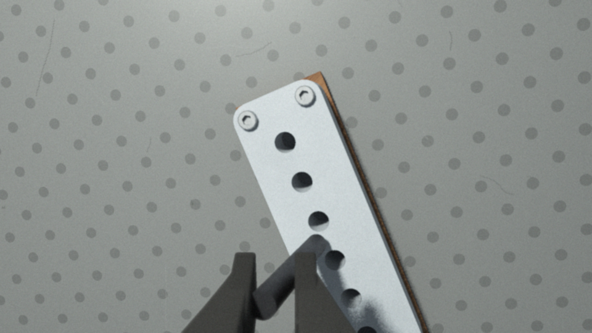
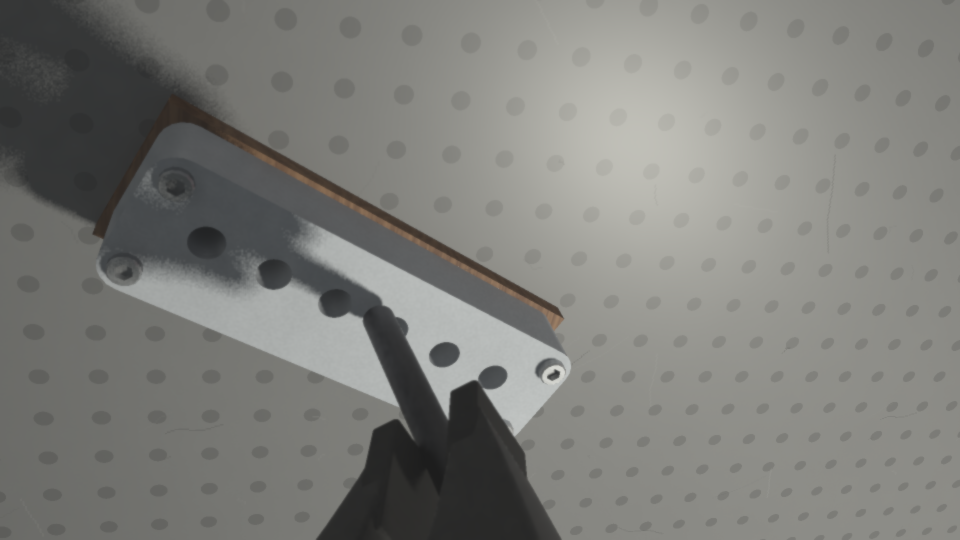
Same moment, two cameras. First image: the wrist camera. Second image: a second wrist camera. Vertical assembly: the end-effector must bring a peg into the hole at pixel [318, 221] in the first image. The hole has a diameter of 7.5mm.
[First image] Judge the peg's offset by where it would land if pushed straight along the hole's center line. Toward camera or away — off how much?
6.8 mm away from the camera.
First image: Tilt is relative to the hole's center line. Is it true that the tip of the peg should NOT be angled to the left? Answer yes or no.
no
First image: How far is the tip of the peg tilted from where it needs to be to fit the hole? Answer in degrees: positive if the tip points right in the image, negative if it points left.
+8°
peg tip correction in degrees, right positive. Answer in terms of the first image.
-8
